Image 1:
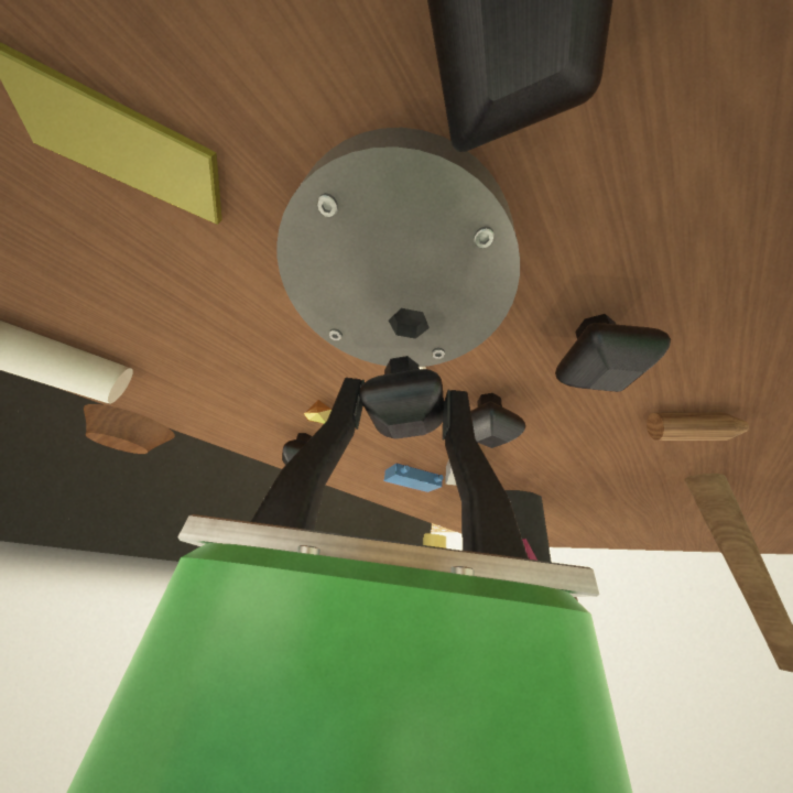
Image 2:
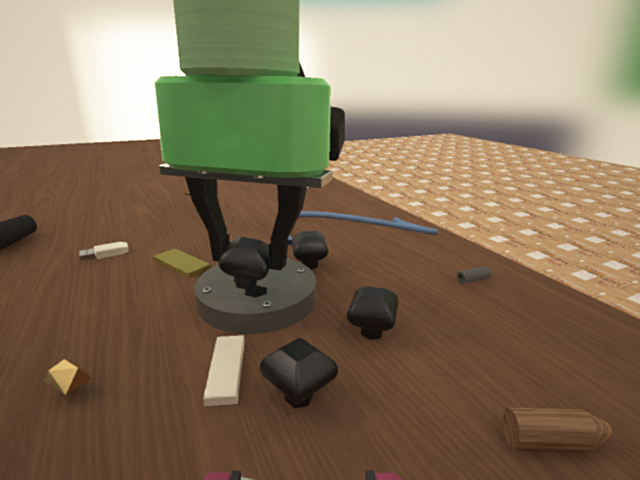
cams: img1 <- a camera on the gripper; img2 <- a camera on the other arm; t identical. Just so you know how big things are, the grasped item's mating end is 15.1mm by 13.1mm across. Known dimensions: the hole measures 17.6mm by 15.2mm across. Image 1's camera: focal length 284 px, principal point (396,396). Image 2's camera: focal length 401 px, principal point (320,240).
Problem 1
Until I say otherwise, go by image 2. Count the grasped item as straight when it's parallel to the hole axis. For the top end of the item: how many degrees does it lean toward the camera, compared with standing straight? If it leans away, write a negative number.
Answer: +5°
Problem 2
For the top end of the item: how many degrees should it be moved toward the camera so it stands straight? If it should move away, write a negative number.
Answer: -5°
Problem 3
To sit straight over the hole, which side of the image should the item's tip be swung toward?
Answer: Right
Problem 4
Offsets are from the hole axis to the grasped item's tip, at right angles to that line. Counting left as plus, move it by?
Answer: -7.0 mm
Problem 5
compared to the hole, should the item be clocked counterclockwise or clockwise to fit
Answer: clockwise
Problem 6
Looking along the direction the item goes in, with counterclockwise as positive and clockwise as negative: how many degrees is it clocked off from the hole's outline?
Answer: 18°
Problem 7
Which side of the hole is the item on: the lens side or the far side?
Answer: the lens side
